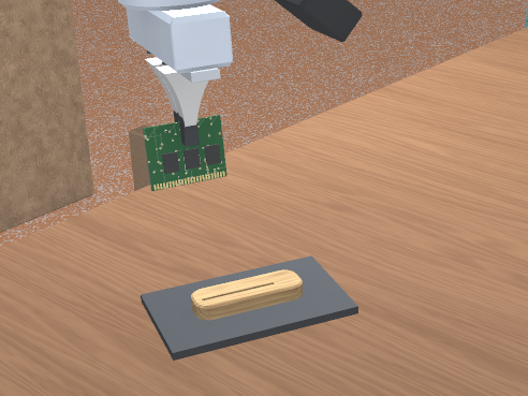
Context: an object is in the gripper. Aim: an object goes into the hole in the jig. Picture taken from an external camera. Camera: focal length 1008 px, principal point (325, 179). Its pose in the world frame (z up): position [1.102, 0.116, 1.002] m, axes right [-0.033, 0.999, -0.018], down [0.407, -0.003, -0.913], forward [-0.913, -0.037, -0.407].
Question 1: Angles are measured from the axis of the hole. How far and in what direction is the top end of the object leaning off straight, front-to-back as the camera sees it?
7° away from the camera

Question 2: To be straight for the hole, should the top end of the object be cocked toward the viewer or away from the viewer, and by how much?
Toward the viewer, 7°

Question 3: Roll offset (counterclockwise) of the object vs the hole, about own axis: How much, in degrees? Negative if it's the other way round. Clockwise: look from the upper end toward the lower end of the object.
1

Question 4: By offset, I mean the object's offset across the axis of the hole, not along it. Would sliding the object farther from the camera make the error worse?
Yes

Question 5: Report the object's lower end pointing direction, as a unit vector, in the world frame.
[0.11, 0.07, -0.99]

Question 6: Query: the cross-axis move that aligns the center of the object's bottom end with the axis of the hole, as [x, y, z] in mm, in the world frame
[0.8, 27.3, 0.0]

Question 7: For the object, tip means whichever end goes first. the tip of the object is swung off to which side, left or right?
right

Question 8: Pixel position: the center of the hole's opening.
(238, 291)

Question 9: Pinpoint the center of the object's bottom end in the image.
(189, 183)

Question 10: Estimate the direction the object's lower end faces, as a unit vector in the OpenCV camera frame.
[0.08, 0.95, 0.30]

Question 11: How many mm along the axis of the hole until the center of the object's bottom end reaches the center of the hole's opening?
79.4 mm

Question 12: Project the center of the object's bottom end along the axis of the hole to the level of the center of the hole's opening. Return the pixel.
(198, 290)
